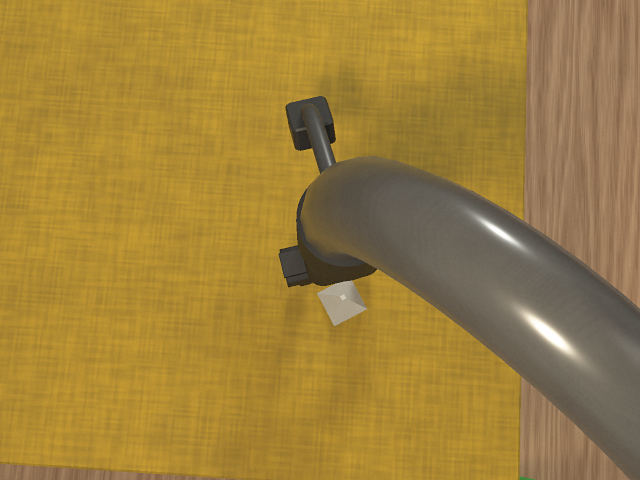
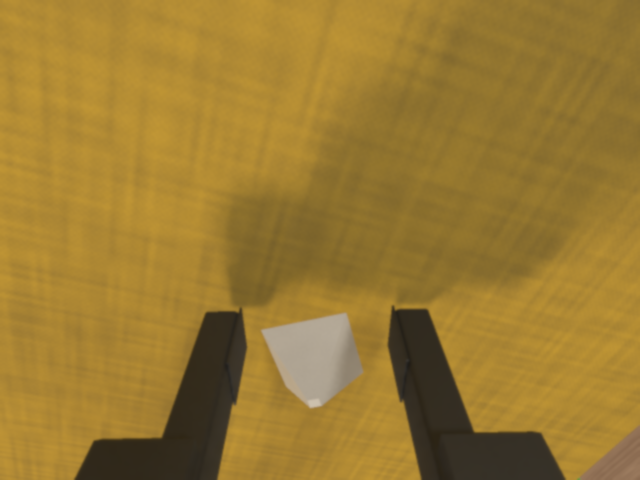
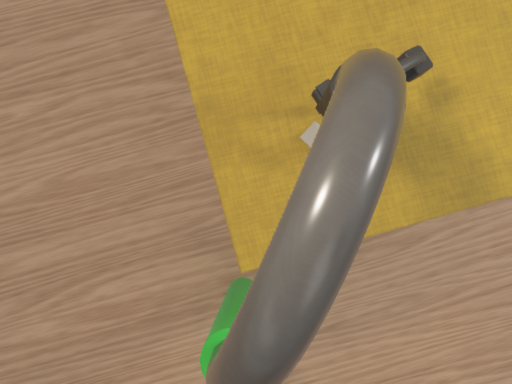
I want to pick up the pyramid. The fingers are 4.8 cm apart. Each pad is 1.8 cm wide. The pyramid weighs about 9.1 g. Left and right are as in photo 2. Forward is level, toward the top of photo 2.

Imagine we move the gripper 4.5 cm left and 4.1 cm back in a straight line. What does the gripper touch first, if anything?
The pyramid
